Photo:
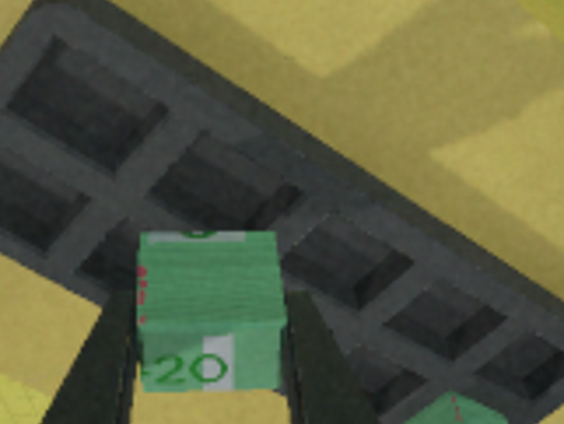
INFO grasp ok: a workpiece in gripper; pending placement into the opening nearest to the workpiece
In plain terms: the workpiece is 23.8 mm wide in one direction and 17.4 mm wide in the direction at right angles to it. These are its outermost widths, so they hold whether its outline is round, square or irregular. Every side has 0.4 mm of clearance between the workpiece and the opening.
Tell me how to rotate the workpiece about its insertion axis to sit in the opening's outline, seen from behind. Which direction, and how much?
Clockwise, 37.5 degrees

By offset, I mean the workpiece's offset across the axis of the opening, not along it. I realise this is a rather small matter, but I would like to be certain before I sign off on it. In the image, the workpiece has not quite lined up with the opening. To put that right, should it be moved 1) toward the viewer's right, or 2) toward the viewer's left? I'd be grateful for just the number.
1

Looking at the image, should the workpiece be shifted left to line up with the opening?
No

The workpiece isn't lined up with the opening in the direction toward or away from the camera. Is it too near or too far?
Too far

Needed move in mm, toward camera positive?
5 mm
